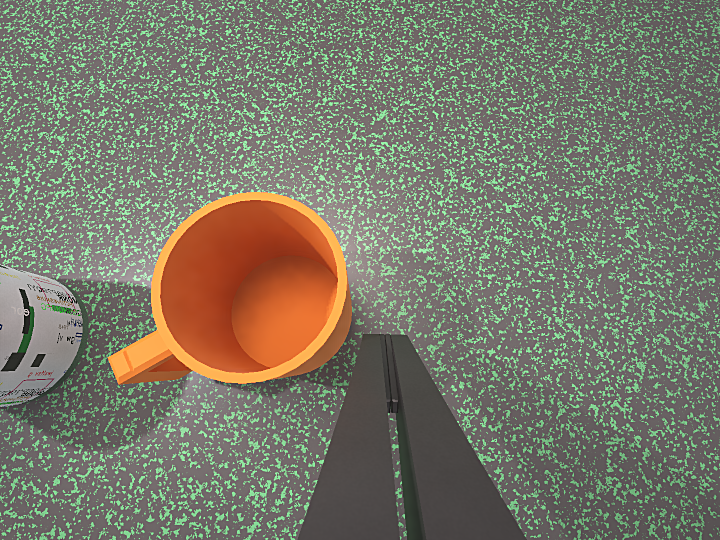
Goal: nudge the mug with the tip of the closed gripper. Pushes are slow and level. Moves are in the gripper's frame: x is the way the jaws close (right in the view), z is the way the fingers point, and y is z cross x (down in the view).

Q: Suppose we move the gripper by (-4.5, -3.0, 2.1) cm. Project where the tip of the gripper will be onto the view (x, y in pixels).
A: (286, 255)

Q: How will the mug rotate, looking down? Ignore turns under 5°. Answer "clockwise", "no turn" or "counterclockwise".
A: counterclockwise

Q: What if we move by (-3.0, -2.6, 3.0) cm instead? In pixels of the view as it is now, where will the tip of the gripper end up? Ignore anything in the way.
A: (321, 259)

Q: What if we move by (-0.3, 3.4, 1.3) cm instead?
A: (374, 384)

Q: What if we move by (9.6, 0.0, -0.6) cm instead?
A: (616, 351)

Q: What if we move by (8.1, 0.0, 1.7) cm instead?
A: (554, 323)

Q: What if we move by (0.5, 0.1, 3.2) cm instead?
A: (391, 307)
